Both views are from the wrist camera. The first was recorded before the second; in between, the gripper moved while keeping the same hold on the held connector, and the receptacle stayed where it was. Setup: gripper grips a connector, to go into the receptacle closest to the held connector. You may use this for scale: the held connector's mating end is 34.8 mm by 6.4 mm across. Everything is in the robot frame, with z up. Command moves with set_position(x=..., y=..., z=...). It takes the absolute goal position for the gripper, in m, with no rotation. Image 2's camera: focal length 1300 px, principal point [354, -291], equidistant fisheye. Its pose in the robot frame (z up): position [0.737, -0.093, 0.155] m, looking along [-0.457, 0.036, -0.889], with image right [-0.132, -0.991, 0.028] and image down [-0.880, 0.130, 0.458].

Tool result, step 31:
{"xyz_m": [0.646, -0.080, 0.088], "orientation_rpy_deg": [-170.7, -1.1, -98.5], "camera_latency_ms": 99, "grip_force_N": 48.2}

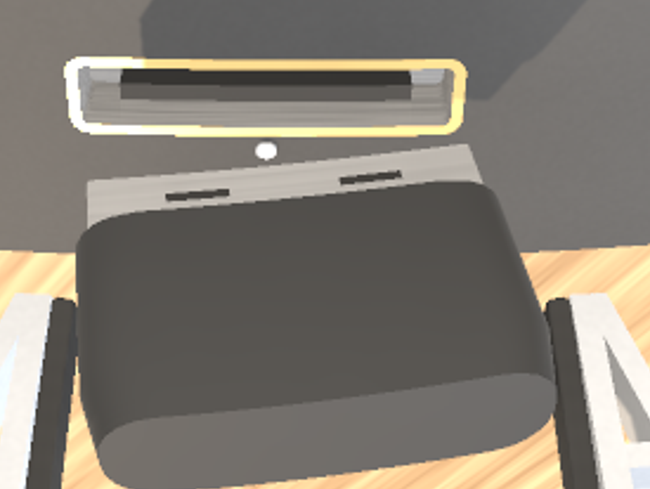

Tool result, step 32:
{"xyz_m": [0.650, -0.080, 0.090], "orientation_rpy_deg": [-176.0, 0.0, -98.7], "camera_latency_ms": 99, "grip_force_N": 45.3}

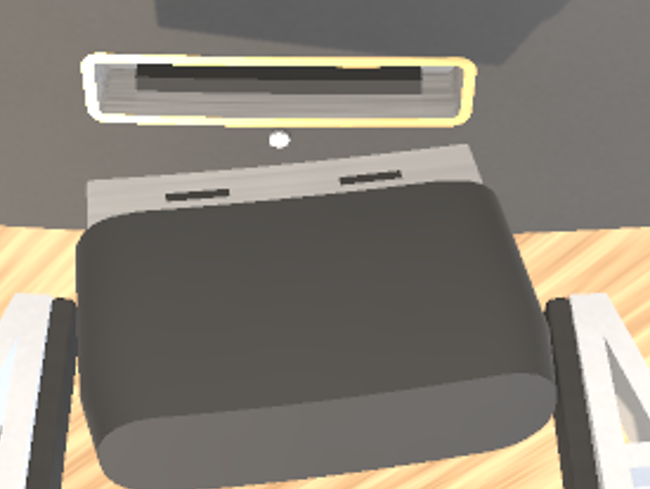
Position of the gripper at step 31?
[0.646, -0.080, 0.088]
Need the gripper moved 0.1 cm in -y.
set_position(x=0.650, y=-0.081, z=0.090)
